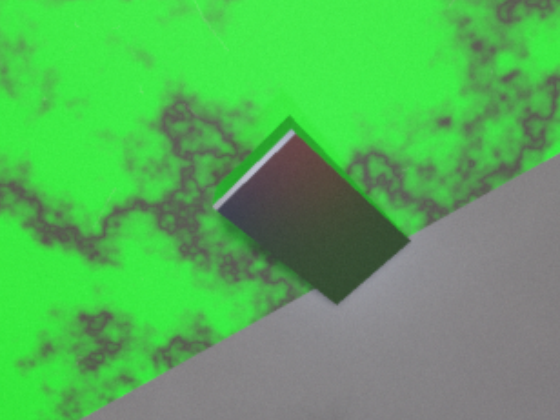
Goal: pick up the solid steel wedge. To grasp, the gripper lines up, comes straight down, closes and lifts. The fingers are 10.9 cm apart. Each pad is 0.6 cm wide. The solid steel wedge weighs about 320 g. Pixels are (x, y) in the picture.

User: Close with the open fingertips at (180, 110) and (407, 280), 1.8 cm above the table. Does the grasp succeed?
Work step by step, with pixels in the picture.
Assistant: Way in: clear.
The fingers overlap it by 0.7 cm from their tips.
They meet a corner or a slope.
That's too steep for friction to hold.
Answer: No.
